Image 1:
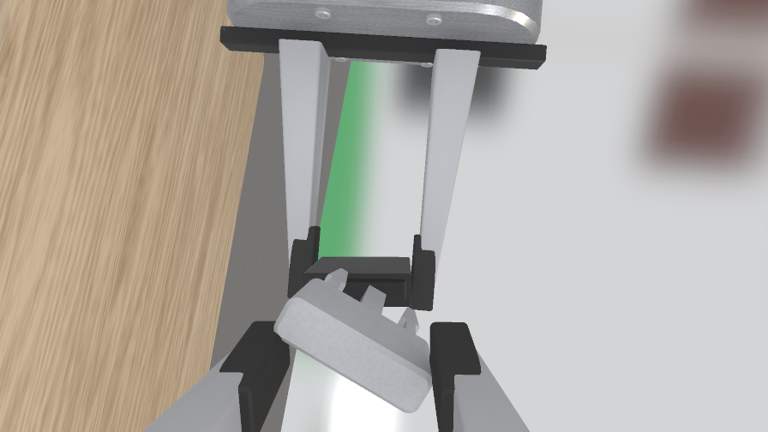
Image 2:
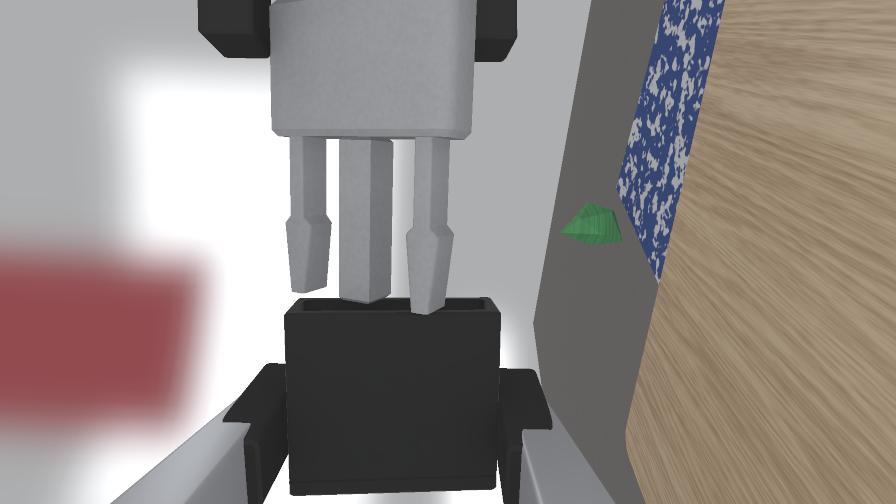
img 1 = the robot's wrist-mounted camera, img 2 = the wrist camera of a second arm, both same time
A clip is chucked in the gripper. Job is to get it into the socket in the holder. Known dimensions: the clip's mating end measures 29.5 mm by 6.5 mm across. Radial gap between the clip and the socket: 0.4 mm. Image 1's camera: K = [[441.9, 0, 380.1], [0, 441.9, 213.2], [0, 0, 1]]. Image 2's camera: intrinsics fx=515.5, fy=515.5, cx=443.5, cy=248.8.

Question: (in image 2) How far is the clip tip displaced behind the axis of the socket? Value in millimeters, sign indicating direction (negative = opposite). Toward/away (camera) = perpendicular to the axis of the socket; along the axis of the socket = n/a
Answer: 3

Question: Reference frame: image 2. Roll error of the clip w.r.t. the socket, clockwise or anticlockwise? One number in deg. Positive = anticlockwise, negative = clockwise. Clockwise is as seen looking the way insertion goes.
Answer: -30

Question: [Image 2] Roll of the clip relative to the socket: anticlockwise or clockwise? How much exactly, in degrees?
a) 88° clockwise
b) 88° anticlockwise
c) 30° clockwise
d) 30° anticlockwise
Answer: c

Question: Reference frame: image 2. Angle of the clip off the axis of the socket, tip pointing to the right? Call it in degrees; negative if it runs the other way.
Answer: -1

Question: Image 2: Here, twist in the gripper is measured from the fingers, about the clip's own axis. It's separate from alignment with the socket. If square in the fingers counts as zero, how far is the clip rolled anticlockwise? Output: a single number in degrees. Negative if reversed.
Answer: -30

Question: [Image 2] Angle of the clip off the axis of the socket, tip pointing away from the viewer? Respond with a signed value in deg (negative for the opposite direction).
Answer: 1

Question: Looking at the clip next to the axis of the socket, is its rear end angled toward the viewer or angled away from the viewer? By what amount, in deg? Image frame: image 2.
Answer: Toward, 1°
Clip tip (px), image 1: (372, 298)
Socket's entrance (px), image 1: (356, 290)
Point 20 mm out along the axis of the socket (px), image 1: (348, 309)
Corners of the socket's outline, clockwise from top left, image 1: (307, 278), (406, 278), (406, 302), (307, 301)
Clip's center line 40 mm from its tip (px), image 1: (356, 344)
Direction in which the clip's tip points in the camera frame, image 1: [0.07, -0.06, 1.00]
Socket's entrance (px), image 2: (394, 304)
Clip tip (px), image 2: (365, 298)
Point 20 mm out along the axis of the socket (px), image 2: (394, 180)
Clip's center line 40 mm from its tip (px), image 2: (367, 46)
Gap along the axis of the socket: 1 mm
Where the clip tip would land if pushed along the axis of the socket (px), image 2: (365, 301)
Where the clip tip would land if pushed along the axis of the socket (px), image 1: (372, 297)
